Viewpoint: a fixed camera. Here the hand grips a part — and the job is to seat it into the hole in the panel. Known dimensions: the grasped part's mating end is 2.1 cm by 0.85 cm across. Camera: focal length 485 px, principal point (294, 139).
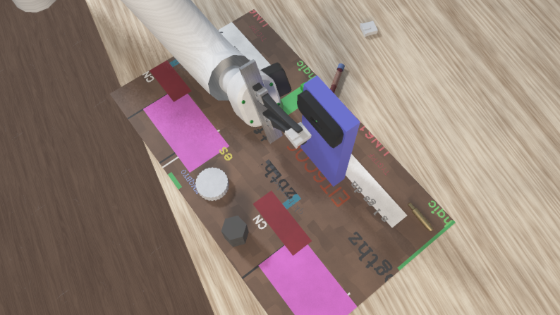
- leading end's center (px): (305, 129)
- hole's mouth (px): (316, 124)
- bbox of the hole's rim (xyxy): [310, 115, 322, 132]
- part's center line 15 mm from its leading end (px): (295, 136)
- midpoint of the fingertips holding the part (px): (302, 137)
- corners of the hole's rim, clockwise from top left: (310, 115), (322, 128), (321, 132), (310, 119)
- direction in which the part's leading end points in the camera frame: [0.80, -0.54, 0.26]
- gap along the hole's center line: 10 mm
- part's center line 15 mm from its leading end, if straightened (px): (295, 136)
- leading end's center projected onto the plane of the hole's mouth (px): (313, 124)
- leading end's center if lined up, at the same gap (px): (309, 128)
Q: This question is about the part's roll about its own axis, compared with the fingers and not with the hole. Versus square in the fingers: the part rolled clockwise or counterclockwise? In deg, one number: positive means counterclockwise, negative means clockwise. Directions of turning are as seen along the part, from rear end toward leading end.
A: -27
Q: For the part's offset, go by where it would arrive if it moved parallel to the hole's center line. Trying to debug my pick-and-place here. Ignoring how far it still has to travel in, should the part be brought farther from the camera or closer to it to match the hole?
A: Closer
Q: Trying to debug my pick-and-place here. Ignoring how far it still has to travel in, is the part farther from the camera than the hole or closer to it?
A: Farther
